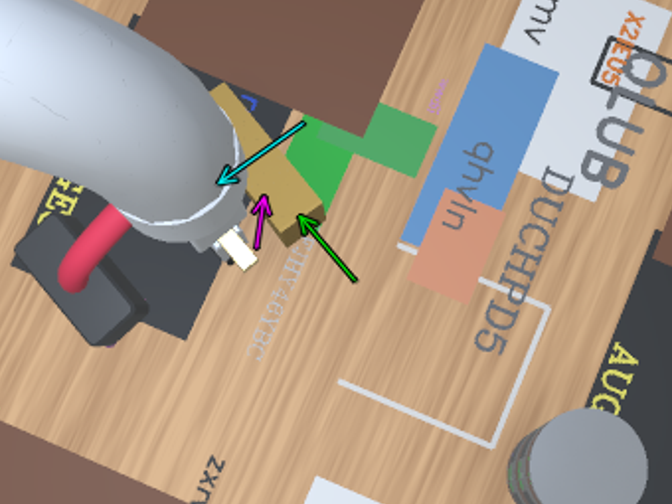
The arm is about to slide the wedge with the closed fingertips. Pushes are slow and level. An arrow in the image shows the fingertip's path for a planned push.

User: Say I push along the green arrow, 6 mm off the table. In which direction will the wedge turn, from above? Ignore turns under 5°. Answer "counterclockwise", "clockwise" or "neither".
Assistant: neither
